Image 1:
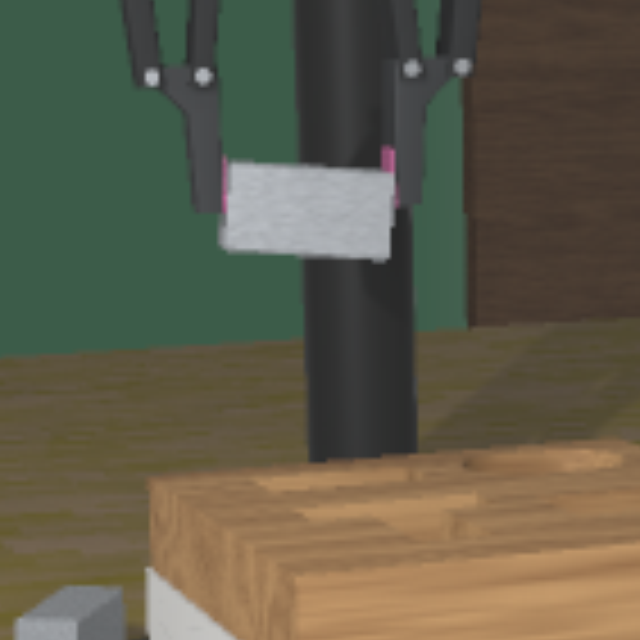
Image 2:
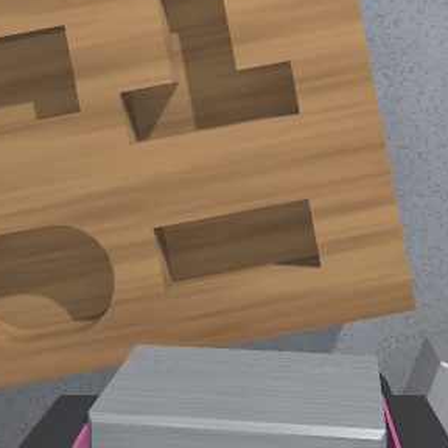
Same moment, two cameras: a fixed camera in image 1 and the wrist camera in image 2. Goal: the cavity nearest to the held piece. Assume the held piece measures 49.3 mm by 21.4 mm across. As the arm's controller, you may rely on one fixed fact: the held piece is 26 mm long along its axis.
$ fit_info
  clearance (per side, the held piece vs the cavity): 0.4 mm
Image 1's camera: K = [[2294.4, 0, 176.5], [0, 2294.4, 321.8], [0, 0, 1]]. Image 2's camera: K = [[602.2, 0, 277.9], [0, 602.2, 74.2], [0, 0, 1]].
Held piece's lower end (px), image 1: (302, 253)
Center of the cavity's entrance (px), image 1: (341, 478)
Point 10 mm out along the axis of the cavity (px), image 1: (340, 446)
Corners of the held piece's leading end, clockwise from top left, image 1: (221, 247), (374, 256), (385, 260), (227, 251)
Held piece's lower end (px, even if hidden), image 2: (255, 399)
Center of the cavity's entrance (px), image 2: (237, 248)
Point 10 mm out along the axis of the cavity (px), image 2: (234, 257)
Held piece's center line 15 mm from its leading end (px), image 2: (243, 445)
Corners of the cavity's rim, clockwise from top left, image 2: (152, 228), (308, 198), (321, 267), (165, 297)
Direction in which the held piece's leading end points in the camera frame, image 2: [0.10, -0.02, 0.99]
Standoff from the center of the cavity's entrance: 67.1 mm
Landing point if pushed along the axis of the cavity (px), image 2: (263, 285)
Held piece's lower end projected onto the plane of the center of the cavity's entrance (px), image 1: (308, 473)

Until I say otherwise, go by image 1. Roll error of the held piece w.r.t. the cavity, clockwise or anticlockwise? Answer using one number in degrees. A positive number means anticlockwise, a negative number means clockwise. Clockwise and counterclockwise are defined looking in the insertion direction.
-11

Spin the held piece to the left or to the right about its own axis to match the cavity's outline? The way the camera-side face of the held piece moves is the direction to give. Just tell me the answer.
Right

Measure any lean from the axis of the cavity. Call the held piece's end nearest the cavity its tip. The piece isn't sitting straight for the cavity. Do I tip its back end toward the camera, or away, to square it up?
Toward

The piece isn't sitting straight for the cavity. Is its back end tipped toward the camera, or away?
Away

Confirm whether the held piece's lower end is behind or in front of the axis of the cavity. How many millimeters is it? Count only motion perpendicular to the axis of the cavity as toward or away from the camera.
Behind, 10.6 mm

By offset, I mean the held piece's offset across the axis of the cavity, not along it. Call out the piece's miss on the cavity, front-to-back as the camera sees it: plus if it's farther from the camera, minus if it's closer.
+10.6 mm

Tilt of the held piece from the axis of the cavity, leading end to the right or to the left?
Left

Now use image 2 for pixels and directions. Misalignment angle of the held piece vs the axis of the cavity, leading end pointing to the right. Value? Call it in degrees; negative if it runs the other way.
6
